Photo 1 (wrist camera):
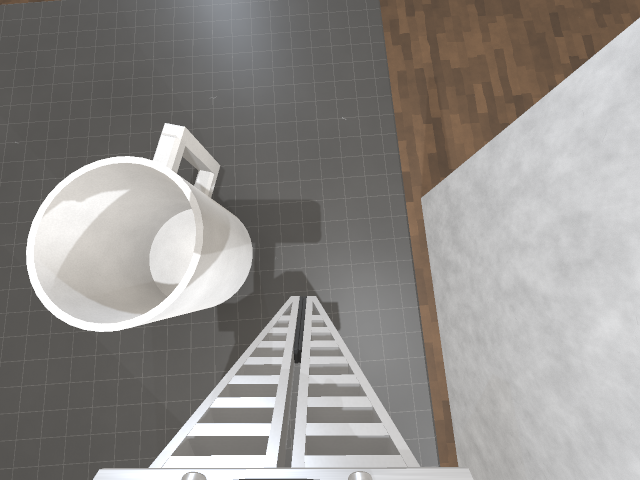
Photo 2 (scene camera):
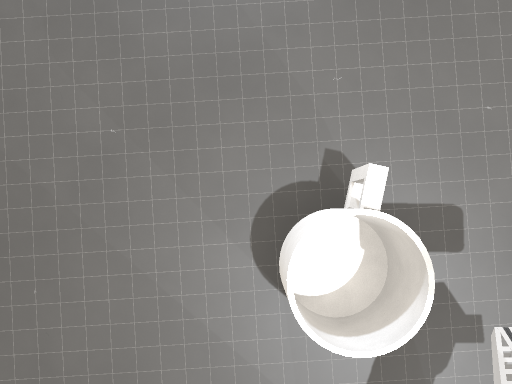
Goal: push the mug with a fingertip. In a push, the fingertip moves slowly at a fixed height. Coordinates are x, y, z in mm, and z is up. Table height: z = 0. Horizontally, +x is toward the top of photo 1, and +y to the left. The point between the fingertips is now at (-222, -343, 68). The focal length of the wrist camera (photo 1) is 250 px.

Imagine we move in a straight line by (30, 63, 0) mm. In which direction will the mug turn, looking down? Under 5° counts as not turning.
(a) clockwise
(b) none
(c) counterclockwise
b

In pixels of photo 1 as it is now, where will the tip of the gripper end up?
(185, 244)

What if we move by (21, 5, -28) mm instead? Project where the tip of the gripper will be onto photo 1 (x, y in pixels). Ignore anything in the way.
(299, 264)

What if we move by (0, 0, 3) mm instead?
(303, 302)

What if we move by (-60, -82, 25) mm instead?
(519, 476)

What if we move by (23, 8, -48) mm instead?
(298, 263)

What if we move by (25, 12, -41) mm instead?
(291, 258)

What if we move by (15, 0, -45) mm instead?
(308, 274)

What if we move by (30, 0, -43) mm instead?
(308, 252)

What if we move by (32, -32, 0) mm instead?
(365, 240)
